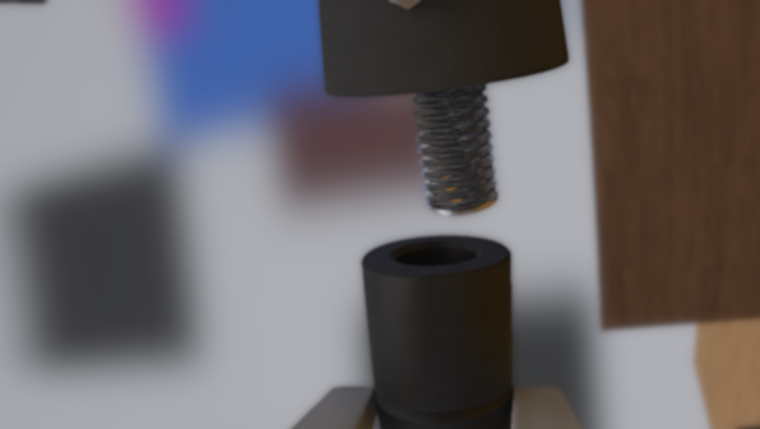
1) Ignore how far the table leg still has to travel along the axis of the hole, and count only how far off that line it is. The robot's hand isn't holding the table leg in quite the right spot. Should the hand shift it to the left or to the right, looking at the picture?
It should shift it to the left.

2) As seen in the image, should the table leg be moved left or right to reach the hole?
Left

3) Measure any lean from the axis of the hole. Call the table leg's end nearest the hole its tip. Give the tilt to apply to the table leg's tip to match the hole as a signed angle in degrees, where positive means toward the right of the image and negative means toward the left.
-6°

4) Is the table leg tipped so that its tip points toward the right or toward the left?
Its tip points toward the right.

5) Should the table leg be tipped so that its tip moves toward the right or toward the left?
Its tip should move toward the left.

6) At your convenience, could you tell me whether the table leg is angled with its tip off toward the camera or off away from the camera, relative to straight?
Away

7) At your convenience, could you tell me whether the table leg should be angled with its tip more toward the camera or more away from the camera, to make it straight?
Toward

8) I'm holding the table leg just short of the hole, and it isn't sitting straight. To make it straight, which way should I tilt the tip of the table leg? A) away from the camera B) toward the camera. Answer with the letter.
B

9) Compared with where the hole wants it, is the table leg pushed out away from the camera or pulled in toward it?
Pulled in

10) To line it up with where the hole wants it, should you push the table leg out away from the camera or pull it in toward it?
Push out
